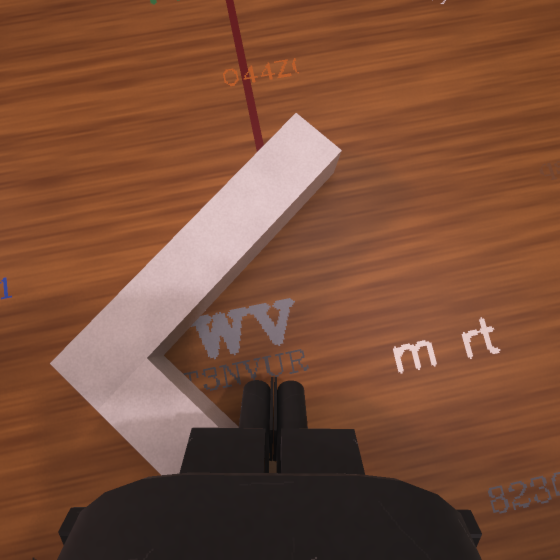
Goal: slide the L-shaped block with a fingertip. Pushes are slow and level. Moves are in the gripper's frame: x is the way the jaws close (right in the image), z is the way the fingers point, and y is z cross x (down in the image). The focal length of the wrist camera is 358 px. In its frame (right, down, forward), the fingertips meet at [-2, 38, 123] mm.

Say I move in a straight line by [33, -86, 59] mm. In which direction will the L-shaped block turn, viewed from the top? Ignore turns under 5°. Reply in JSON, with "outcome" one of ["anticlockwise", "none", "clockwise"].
{"outcome": "none"}
